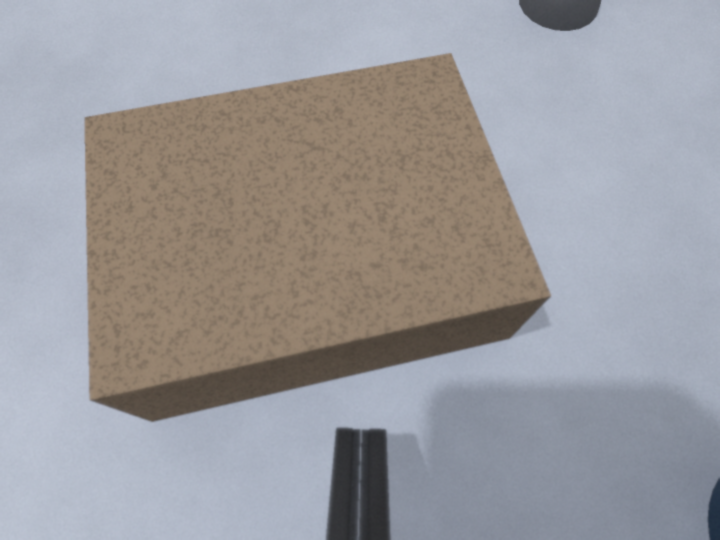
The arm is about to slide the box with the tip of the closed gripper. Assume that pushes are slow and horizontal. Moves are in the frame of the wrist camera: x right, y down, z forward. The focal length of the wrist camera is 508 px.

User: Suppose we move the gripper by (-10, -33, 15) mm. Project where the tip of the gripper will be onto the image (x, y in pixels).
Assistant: (321, 295)

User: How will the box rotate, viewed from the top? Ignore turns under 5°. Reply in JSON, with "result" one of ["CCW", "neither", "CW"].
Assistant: {"result": "neither"}
